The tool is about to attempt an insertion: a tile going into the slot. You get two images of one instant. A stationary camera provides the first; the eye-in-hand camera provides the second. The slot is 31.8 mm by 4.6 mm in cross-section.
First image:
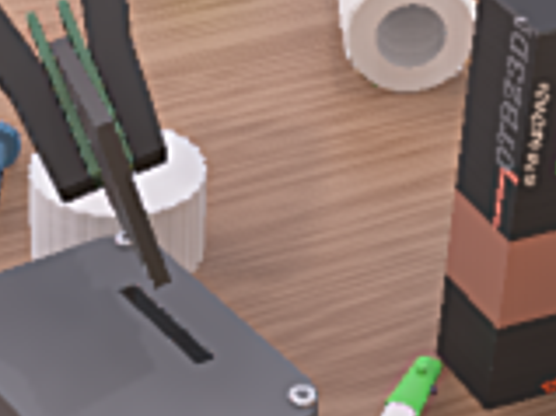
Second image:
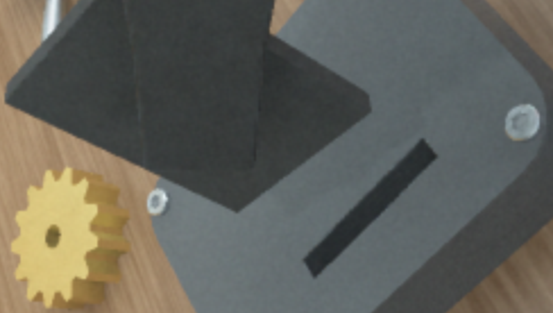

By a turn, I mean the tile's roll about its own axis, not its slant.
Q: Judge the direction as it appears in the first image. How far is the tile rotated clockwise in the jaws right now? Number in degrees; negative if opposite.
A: -3
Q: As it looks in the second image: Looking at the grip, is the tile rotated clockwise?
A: no
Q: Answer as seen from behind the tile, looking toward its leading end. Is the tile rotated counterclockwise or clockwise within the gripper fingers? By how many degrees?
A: counterclockwise, 3°
